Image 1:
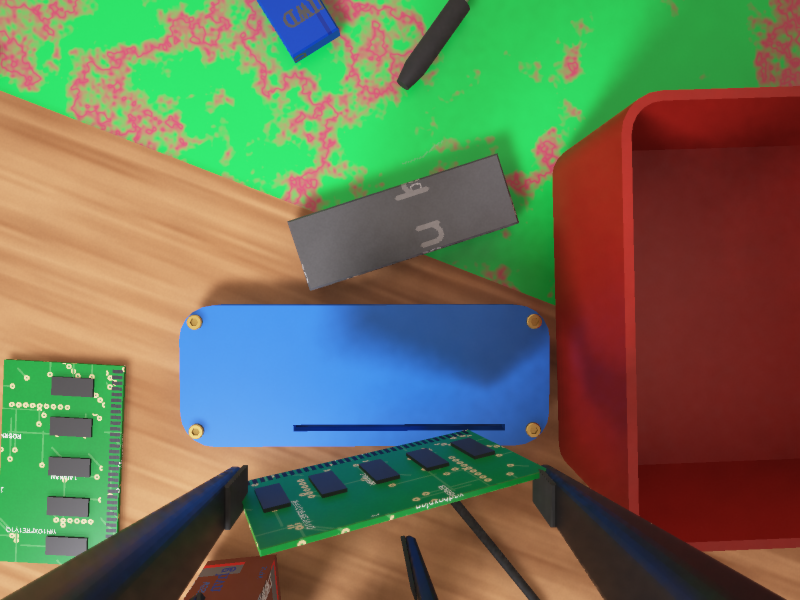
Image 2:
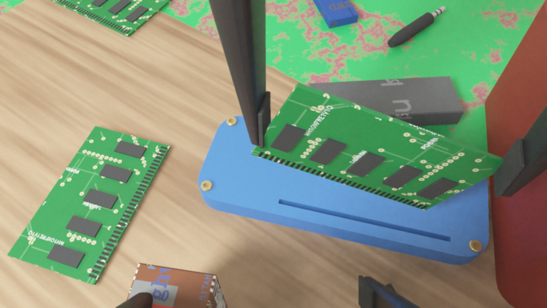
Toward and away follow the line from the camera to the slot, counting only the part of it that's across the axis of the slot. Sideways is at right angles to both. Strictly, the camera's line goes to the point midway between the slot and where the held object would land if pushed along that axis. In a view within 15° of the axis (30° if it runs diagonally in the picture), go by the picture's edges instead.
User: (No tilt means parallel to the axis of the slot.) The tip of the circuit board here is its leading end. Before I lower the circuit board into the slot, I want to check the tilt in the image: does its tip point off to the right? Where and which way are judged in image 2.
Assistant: No
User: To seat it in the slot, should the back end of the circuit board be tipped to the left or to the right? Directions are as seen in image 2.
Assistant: left
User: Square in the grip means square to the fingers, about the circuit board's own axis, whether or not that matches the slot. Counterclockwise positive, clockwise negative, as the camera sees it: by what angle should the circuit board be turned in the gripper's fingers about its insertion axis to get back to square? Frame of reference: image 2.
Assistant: -6°
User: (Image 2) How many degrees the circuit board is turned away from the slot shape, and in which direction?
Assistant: 6° counterclockwise
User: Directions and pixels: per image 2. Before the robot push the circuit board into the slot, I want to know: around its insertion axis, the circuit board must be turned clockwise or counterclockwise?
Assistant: Clockwise
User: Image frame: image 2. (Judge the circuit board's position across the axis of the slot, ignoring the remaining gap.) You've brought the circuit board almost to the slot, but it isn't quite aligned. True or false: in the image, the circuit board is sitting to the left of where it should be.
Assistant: True
